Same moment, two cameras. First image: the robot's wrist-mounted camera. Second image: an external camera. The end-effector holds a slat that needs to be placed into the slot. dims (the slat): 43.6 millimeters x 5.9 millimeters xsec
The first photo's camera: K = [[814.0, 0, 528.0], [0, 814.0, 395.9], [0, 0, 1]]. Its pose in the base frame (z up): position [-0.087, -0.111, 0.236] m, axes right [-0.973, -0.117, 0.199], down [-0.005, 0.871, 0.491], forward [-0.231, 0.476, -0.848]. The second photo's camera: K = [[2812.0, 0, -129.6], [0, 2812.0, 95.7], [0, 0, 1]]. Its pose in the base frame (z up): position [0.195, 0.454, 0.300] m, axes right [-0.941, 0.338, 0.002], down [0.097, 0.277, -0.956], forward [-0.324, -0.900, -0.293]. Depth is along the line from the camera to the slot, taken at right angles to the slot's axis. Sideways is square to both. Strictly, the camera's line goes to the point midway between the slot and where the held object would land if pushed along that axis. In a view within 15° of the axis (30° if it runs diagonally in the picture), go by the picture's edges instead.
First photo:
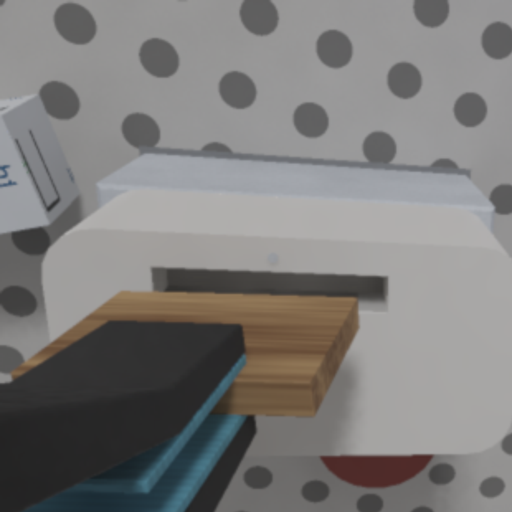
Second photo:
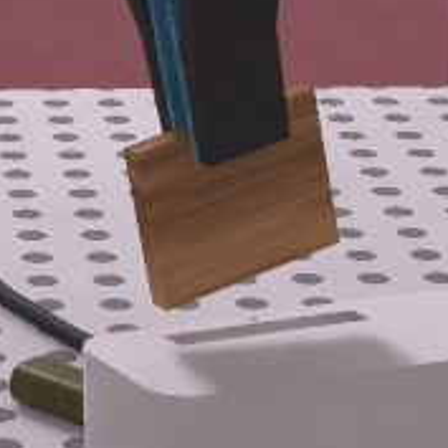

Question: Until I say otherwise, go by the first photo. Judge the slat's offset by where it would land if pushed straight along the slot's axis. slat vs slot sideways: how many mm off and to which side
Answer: 4.7 mm, left
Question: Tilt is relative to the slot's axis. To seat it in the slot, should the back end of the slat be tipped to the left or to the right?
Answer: right
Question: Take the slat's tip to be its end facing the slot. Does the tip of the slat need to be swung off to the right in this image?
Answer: No.
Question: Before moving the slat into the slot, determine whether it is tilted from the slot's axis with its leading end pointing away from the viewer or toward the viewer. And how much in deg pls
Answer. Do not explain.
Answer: 8 deg toward
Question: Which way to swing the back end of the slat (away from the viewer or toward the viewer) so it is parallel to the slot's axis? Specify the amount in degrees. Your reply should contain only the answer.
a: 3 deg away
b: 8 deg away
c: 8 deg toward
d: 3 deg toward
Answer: c
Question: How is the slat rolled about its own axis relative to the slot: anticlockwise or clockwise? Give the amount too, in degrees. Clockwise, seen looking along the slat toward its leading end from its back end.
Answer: 4 deg anticlockwise
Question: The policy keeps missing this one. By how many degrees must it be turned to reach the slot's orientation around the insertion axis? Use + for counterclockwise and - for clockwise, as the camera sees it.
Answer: -4°
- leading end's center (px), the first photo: (241, 308)
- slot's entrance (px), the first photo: (273, 290)
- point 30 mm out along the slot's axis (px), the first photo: (261, 340)
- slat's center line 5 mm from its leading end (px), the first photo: (233, 318)
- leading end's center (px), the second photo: (247, 273)
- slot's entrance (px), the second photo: (268, 327)
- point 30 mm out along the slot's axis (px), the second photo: (267, 191)
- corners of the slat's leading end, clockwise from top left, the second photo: (152, 304), (324, 235), (340, 242), (166, 312)
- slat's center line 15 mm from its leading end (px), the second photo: (235, 209)
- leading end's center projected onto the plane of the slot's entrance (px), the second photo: (247, 330)
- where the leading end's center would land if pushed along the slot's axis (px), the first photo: (248, 290)
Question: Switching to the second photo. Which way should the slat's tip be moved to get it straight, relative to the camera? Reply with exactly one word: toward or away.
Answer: toward
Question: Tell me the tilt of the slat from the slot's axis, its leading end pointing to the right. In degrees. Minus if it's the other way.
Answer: +9
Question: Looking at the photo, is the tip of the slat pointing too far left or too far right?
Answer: It's pointing too far right.
